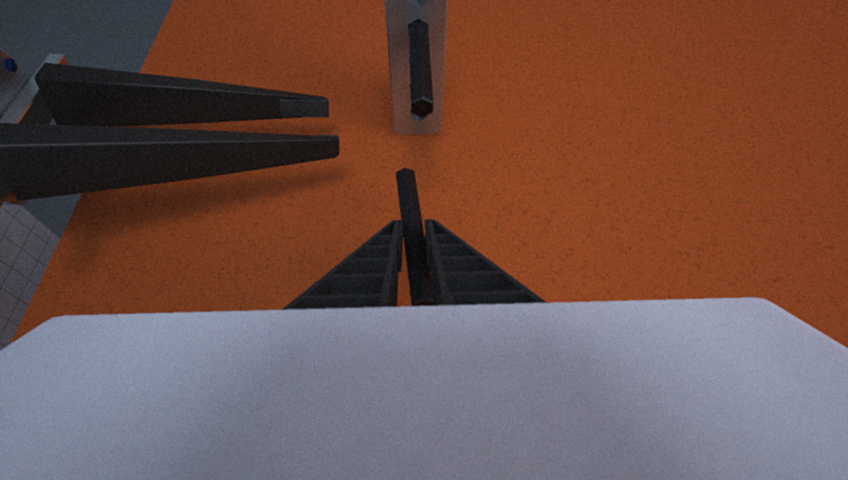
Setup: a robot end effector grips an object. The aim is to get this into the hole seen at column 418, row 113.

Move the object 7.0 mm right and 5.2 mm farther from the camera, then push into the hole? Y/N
No. Tilt the object's back end 5 degrees left, pivoting on its tip. Then make that move, and push it straight in.
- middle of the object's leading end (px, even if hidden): (405, 174)
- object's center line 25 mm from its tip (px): (411, 219)
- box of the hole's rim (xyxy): [410, 105, 427, 121]
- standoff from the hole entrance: 47.0 mm
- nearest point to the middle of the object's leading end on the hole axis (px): (421, 182)
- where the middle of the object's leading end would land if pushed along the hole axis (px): (404, 104)
